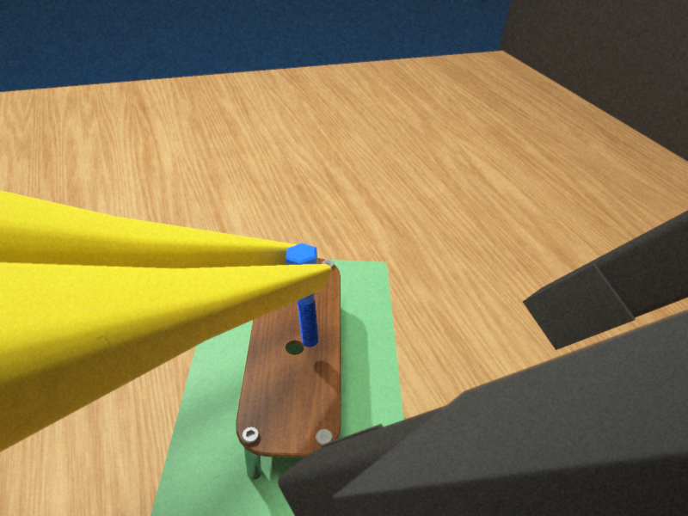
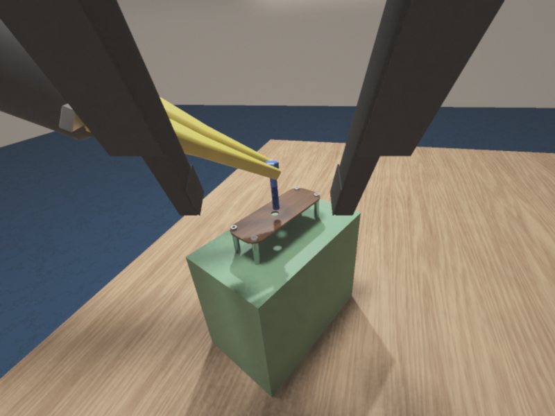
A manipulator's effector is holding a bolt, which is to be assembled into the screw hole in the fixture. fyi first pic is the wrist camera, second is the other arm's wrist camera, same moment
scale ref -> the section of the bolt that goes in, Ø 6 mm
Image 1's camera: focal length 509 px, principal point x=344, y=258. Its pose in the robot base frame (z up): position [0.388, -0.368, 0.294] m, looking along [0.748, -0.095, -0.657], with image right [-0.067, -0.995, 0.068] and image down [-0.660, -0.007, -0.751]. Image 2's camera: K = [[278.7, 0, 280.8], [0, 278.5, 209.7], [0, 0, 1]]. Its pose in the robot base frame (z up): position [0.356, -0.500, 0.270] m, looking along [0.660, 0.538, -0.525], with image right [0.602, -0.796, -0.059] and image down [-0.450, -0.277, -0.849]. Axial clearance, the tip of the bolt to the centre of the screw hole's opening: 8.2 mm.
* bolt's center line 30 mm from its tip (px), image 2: x=272, y=173
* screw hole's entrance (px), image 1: x=294, y=347
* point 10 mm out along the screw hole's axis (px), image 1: x=294, y=329
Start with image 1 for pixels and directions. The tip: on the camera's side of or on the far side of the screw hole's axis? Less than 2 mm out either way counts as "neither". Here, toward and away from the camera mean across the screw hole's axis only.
camera's side
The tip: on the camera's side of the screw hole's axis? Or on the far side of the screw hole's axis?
camera's side
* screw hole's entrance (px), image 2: x=274, y=213
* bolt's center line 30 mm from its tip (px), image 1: x=303, y=275
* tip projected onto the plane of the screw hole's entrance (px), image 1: x=309, y=356
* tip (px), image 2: x=276, y=208
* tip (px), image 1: x=310, y=341
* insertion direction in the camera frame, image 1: [-0.07, 0.75, 0.66]
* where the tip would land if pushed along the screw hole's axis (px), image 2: x=277, y=217
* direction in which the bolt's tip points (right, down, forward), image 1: [0.03, 0.80, 0.60]
